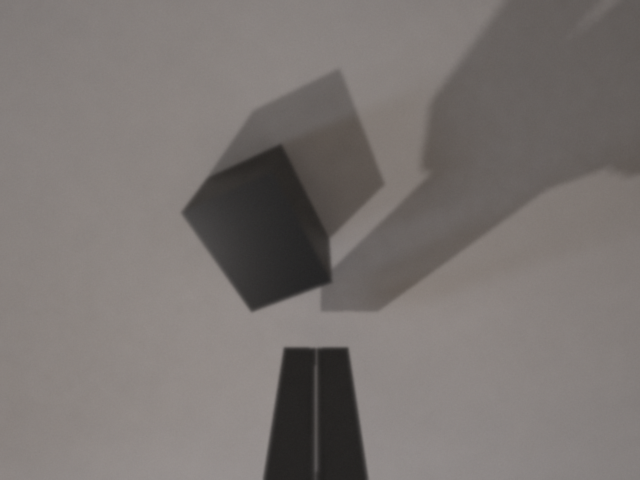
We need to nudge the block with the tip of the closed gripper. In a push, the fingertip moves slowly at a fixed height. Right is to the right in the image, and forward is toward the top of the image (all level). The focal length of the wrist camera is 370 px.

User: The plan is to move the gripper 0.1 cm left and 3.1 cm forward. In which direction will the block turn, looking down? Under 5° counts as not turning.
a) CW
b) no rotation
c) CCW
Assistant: c

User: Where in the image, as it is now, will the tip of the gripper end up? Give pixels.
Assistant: (311, 269)

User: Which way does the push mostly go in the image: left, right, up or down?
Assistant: up

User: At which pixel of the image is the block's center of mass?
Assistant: (266, 227)
